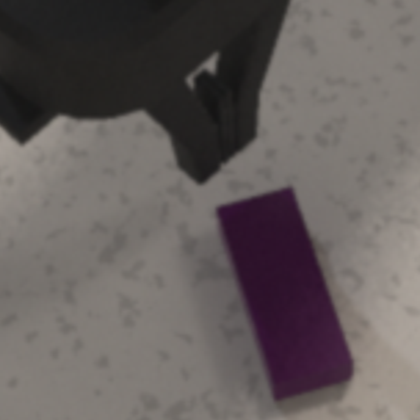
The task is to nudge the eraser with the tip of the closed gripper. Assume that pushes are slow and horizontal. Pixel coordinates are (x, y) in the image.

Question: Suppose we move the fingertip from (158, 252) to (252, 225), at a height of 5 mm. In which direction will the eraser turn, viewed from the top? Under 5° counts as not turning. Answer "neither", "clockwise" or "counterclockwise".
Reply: clockwise
